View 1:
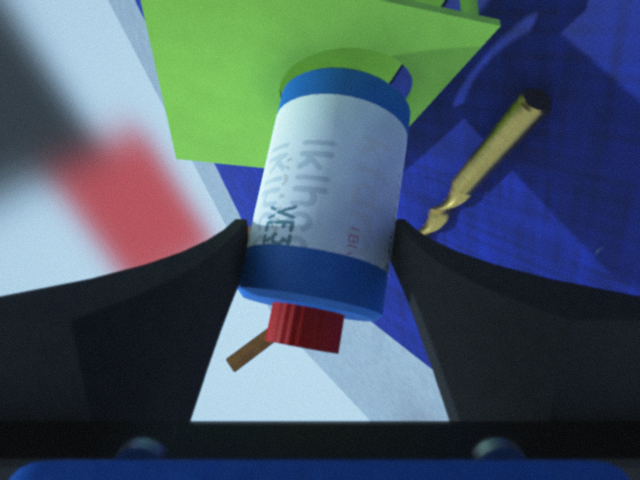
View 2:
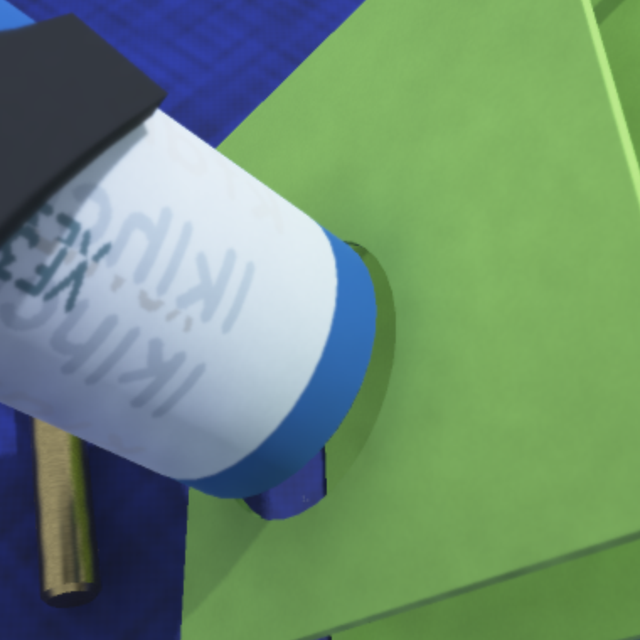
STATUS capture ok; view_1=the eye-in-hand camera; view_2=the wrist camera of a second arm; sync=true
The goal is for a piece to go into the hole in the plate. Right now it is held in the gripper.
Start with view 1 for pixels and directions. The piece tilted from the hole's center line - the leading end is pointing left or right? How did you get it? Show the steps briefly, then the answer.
Leading end at (345, 106)
50 mm back along its center line: (322, 235)
If it were straight, that would be at (348, 238)
The difference has a component of 25.8 px left
At about 2.94 px/mm, that's 25.8 / 2.94 = 8.8 mm
Its back end leans asin(8.8 / 50) = 10° that way, so its leading end points right
Answer: Right

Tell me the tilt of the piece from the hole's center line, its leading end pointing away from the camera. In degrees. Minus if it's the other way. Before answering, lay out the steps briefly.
If it were straight, the piece would be seen about 58° from end-on
It's seen about 58° from end-on
Its back end leans 58 - 58 = 0°
Answer: 0
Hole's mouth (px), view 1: (345, 94)
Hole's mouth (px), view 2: (297, 374)
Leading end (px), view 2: (272, 365)
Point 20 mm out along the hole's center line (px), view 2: (198, 338)
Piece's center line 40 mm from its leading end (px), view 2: (83, 256)
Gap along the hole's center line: 5.2 mm
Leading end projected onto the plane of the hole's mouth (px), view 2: (297, 374)
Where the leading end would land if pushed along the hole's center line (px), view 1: (345, 94)
